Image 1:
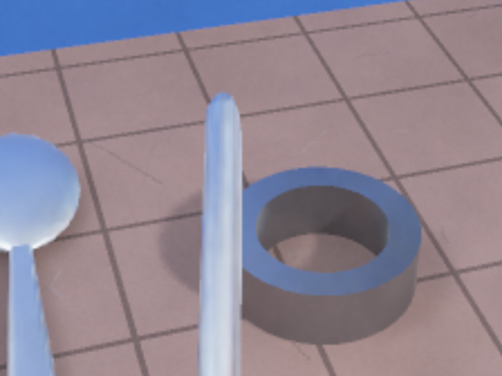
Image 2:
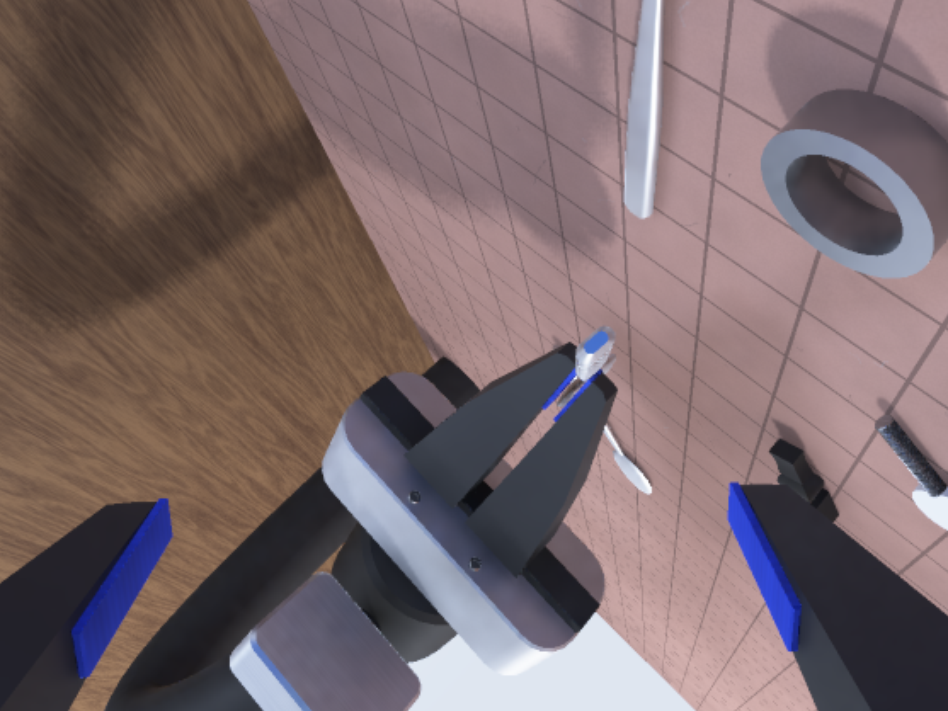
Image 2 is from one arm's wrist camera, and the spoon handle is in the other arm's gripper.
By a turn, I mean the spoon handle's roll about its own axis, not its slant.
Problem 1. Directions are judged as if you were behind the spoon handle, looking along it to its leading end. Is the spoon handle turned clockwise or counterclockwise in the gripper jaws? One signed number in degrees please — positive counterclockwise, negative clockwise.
4
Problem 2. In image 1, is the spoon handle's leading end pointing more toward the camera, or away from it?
Away
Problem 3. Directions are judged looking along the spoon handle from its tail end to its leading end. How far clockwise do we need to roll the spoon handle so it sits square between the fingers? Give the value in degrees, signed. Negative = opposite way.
4
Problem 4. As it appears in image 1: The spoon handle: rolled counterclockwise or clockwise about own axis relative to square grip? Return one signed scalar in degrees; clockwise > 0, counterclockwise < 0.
-4
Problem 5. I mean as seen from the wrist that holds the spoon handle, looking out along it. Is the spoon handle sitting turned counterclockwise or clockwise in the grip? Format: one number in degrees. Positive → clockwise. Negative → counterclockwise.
-4
